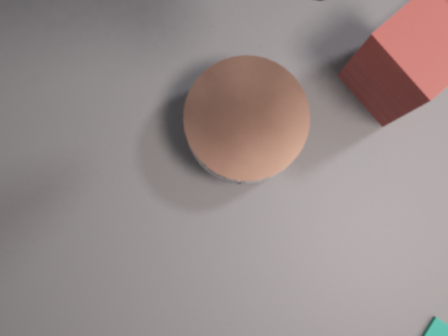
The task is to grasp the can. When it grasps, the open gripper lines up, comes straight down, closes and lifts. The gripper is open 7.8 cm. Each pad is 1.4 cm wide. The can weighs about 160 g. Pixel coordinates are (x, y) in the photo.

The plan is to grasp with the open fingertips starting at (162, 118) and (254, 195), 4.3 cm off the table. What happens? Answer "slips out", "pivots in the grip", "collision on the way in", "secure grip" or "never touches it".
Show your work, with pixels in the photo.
Way in: clear.
Between the pads: nothing. They close 0.8 cm short of it.
Answer: never touches it
